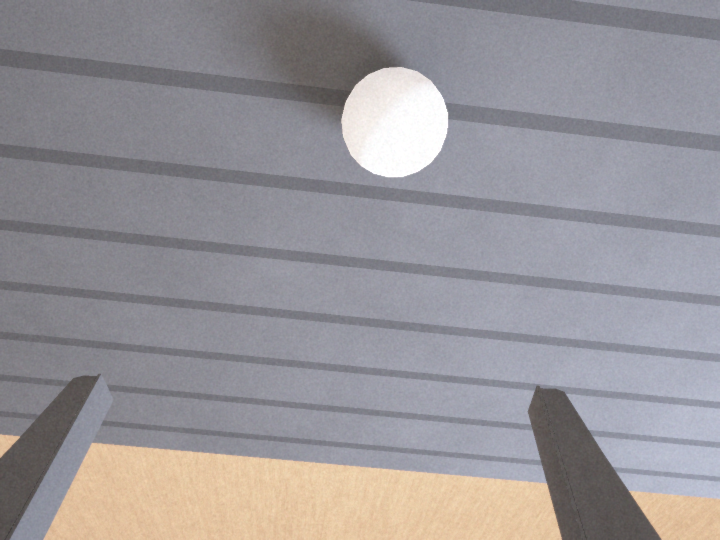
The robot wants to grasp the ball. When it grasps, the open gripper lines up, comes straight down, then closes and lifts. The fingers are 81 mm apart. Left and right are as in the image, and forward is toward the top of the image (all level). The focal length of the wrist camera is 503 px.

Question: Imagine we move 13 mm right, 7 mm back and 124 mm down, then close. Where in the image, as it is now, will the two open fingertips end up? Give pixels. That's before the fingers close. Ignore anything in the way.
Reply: (279, 143) and (486, 146)

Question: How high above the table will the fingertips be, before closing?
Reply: 40 mm

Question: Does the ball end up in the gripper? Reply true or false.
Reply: false
